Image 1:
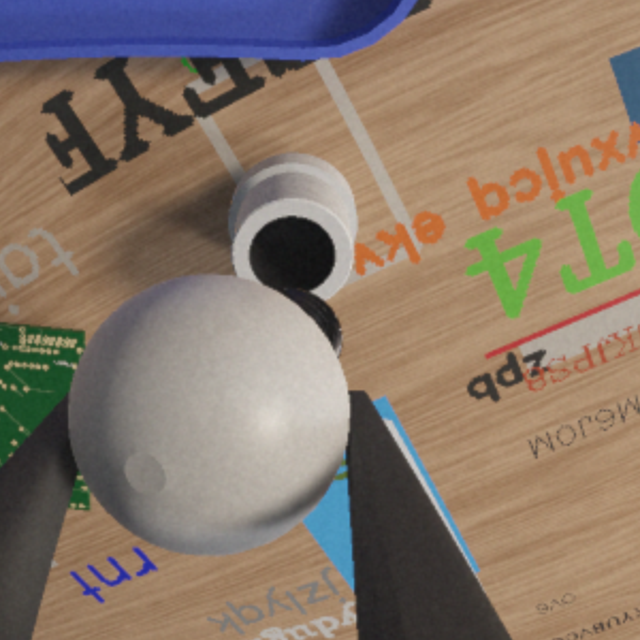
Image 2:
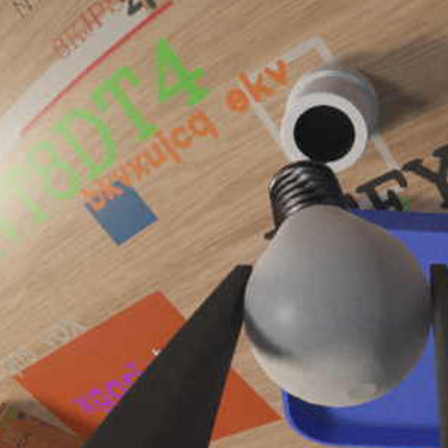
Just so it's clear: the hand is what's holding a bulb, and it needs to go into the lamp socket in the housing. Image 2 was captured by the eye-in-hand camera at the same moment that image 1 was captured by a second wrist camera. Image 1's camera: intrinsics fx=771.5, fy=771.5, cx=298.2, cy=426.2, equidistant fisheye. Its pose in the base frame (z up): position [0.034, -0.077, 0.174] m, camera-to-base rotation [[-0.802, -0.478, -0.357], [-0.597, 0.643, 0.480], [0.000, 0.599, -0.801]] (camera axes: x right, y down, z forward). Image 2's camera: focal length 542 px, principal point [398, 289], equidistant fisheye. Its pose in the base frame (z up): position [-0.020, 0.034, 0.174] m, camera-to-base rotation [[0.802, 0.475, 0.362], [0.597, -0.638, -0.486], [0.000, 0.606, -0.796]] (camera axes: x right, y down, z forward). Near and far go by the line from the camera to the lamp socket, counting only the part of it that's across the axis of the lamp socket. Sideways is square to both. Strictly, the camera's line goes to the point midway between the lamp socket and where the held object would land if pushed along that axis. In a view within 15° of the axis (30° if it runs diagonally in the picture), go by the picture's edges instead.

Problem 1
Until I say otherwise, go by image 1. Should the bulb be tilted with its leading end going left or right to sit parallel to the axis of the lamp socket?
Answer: Left
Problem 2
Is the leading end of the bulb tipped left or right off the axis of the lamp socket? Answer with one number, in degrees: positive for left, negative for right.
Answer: -17
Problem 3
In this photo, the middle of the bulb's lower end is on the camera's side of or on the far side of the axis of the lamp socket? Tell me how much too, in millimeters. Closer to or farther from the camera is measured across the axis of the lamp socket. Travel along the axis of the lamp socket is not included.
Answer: 0 mm
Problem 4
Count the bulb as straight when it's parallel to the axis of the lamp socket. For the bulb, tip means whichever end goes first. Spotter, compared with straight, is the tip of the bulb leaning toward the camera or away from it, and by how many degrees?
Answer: Away from the camera, 14°
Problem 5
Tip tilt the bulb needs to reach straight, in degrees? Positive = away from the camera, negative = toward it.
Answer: -14°
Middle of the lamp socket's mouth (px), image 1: [292, 256]
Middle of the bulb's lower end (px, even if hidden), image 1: [296, 334]
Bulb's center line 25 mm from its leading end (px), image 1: [245, 381]
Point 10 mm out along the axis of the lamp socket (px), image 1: [291, 277]
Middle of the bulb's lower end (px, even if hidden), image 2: [303, 186]
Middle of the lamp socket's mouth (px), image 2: [324, 134]
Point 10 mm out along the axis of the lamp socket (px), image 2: [319, 147]
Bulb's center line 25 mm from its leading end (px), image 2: [323, 262]
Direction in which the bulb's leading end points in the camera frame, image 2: [-0.29, -0.74, 0.60]
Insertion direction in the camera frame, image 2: [0.00, -0.61, 0.80]
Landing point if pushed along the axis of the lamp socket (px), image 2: [320, 135]
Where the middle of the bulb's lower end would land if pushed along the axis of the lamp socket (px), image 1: [297, 255]
